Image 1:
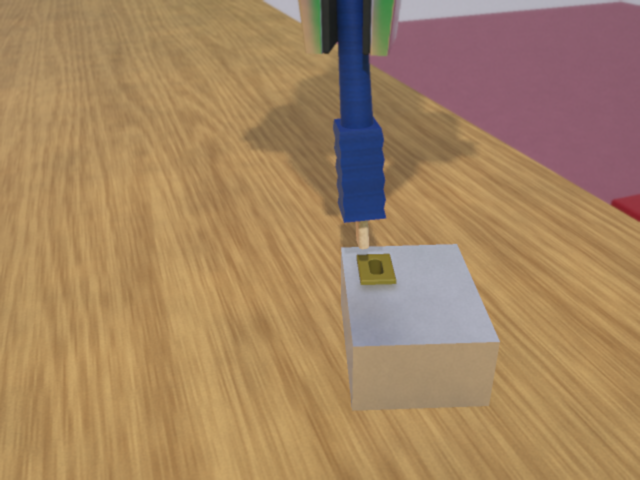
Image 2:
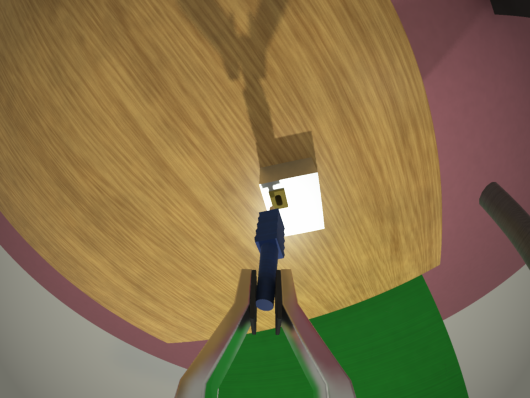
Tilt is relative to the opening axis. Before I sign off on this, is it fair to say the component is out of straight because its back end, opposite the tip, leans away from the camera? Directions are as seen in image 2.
No
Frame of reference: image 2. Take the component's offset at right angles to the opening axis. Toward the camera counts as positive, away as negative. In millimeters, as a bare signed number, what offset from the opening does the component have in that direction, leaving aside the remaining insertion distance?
-1.7
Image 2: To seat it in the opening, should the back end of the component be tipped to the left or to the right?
right
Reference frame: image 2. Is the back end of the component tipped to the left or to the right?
left
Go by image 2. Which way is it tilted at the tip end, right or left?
right
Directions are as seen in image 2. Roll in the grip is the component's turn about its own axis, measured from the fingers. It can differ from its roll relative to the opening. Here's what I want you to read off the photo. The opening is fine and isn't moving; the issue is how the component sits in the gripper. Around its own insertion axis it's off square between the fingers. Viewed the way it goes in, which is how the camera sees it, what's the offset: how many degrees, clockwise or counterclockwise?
17 degrees counterclockwise
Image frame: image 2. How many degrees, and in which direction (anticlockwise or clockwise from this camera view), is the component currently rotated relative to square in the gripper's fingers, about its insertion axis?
17°, anticlockwise
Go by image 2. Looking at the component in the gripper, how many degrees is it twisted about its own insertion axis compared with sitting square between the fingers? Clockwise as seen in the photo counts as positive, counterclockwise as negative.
-17°
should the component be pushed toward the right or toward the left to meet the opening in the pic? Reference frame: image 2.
toward the right
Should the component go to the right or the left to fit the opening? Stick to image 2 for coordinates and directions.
It should go to the right.
